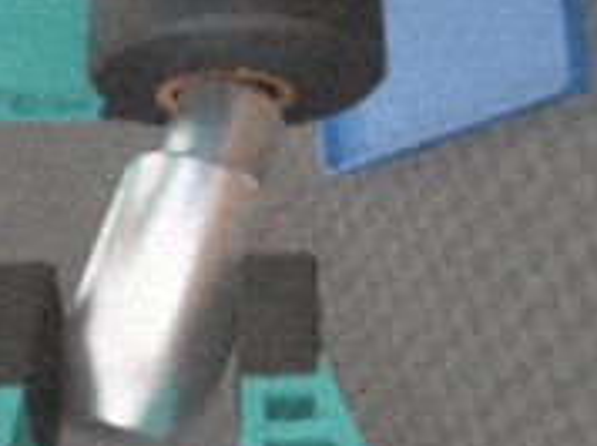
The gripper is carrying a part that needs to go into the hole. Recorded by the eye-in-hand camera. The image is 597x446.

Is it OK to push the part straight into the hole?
No. Swing the part's back end 18 deg right and 8 deg away from the camera, pivoting on its tip. Move the part 1.4 mm left and 4.5 mm away from the camera. Then push it straight in.
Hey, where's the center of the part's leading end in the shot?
(237, 96)
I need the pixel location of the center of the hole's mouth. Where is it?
(226, 95)
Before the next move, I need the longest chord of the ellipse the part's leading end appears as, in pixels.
76 px
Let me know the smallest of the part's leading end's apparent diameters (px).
34 px
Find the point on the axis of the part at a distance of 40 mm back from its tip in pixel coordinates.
(127, 399)
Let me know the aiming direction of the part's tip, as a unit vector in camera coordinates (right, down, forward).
[0.27, -0.83, 0.49]
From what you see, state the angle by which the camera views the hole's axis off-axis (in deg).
69 deg
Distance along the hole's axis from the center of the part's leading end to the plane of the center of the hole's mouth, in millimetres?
1.8 mm
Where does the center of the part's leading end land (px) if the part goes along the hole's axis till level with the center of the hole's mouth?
(237, 83)
